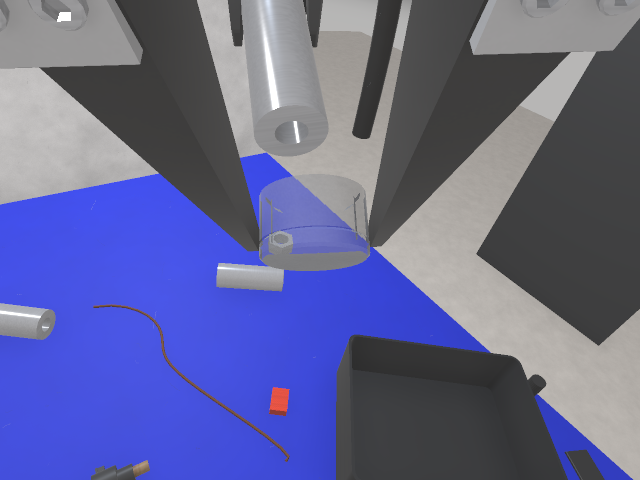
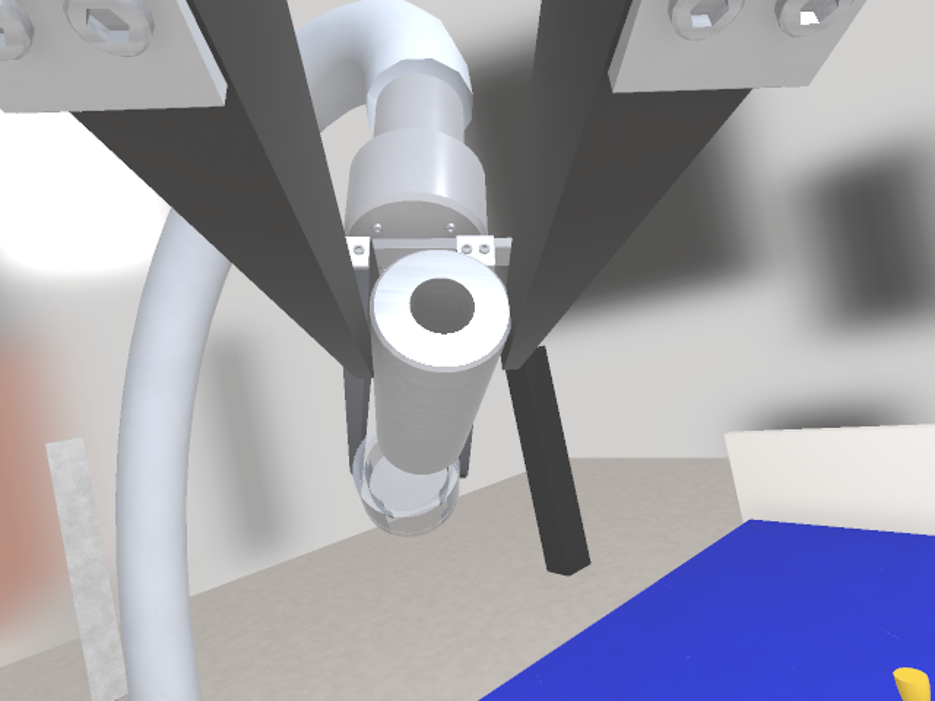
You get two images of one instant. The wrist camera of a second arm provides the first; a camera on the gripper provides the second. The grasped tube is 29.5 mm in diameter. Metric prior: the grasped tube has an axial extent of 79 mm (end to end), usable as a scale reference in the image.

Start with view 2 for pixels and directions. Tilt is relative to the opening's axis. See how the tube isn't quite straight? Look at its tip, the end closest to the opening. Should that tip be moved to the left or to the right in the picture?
Right
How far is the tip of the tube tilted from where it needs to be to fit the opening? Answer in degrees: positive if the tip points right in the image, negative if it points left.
-5°
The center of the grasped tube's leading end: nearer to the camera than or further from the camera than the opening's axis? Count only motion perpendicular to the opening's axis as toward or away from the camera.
Nearer
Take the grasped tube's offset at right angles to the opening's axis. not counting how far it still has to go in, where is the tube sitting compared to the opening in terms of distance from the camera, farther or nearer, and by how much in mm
nearer, 2 mm
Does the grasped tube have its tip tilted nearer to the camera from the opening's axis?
No
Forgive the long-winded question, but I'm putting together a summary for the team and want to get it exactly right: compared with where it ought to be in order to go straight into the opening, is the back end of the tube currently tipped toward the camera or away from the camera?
Toward
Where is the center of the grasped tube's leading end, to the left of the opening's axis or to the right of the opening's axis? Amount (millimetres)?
Right, 7 mm
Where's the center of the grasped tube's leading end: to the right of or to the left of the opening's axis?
Right
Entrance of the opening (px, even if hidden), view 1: [312, 197]
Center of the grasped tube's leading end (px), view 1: [291, 133]
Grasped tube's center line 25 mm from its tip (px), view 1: [284, 86]
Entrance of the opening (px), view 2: [406, 464]
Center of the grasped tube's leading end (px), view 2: [421, 430]
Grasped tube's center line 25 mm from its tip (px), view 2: [426, 402]
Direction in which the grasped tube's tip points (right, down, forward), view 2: [-0.13, 0.44, 0.89]
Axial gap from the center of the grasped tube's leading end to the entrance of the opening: 28 mm
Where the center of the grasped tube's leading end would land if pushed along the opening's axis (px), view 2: [426, 465]
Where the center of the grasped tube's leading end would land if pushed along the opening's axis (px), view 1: [293, 198]
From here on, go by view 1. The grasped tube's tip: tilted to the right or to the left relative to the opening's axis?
Right
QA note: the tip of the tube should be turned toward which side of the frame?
Left
